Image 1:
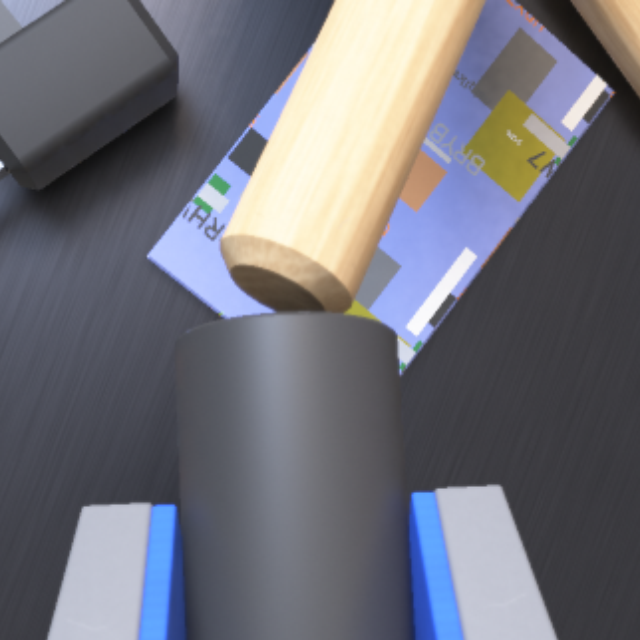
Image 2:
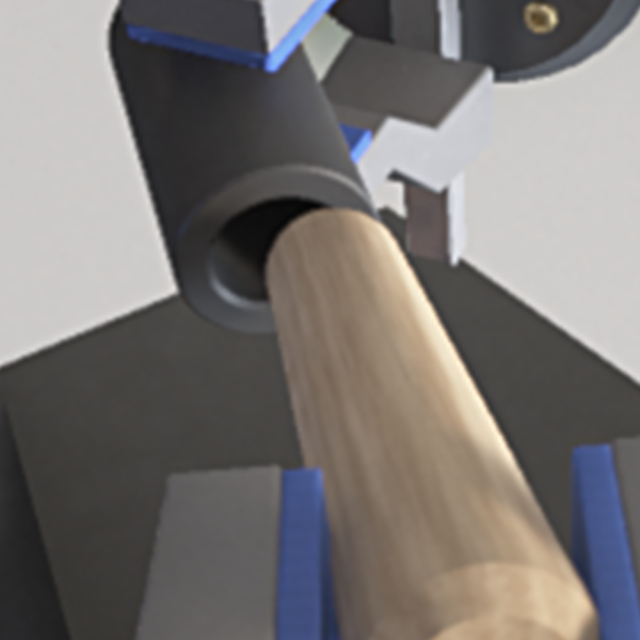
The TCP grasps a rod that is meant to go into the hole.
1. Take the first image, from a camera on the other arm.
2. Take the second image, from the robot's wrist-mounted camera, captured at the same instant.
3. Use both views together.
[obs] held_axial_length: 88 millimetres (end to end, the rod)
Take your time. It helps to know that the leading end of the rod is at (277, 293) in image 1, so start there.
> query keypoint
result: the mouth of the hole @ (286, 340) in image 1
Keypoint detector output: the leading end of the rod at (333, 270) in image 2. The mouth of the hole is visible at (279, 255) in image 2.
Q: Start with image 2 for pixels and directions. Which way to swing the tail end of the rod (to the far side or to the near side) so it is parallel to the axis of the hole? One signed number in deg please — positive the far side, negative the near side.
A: 27
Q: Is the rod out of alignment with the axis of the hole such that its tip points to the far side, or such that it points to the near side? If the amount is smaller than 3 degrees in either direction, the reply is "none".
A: Far side
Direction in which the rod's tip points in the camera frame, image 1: [-0.38, 0.90, -0.20]
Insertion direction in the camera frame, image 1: [0.05, 0.99, -0.09]
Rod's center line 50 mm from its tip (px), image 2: (396, 440)
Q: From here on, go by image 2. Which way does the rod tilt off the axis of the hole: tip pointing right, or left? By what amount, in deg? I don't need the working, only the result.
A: Right, 1 degree
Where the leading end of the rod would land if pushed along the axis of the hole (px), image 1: (279, 328)
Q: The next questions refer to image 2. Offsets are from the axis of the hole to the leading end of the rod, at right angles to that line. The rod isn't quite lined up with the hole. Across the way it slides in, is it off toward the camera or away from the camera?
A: away
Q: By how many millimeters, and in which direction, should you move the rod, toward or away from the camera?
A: 1.5 mm toward the camera
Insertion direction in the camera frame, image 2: [-0.34, -0.68, 0.64]
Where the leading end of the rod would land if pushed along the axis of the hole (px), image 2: (325, 249)
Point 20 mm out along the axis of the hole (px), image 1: (277, 154)
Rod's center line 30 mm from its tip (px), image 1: (390, 46)
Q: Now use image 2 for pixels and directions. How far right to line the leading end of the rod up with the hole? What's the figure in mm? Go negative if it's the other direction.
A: -4.8
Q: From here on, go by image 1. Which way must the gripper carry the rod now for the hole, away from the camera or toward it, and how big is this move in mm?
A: Away from the camera, 5.0 mm.
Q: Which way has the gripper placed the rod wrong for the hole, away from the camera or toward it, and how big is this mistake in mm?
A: Toward the camera, 5.0 mm.
